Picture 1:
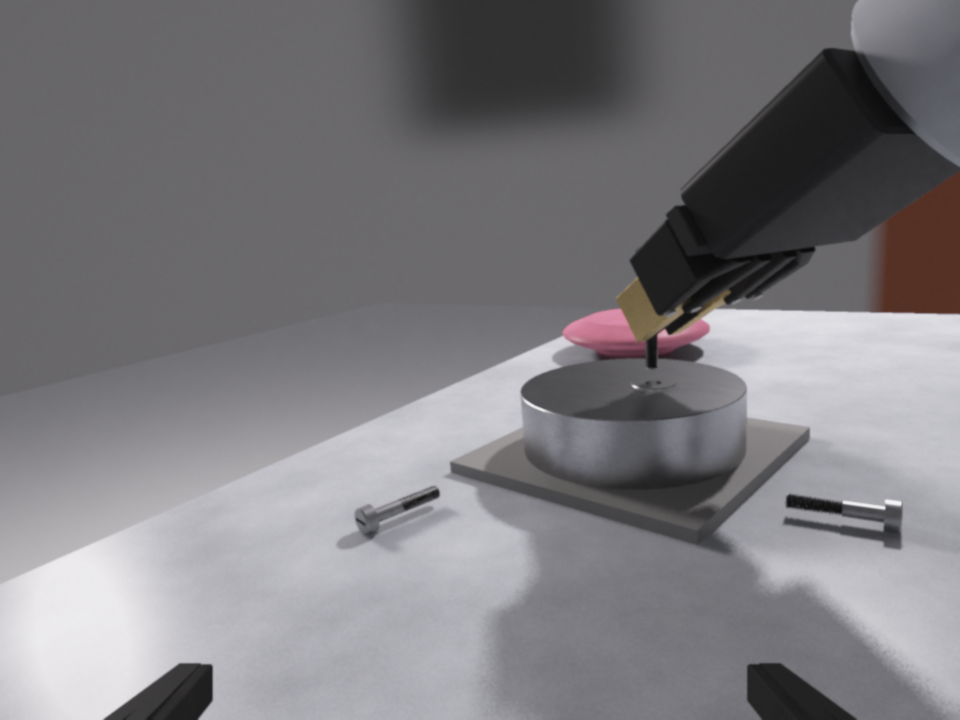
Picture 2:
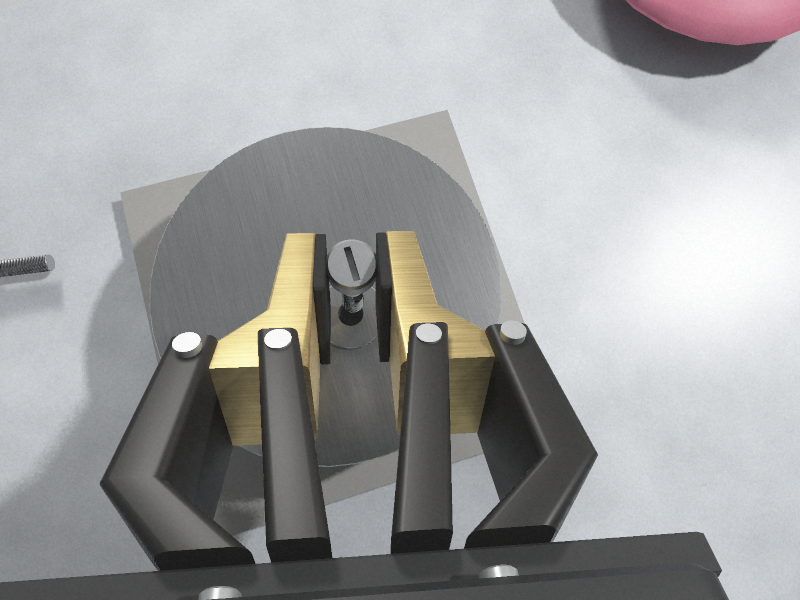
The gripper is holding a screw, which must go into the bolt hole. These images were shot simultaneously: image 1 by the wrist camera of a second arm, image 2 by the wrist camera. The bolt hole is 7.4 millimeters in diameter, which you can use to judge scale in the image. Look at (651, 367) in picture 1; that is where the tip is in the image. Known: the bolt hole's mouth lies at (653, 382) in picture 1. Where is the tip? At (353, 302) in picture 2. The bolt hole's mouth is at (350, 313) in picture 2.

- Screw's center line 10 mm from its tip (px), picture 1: (651, 347)
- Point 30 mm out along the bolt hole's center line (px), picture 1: (651, 319)
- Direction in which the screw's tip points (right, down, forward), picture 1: [0.06, 0.97, 0.21]
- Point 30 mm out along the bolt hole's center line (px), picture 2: (345, 288)
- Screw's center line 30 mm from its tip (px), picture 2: (352, 273)
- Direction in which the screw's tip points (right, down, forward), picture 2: [-0.08, 0.22, 0.97]
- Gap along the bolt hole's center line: 6.7 mm
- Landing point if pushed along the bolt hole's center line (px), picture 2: (353, 307)
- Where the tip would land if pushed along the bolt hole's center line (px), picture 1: (652, 381)

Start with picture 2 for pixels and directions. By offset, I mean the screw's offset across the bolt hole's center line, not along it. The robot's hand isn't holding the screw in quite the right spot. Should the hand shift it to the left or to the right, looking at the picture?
It should shift it to the left.

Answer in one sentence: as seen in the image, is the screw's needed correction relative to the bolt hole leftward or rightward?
Its needed correction is leftward.

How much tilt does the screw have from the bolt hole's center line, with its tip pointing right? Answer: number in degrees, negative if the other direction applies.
-2

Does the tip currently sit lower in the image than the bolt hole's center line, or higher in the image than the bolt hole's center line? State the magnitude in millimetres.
Higher, 1.8 mm

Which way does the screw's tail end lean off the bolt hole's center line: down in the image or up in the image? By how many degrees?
0 degrees
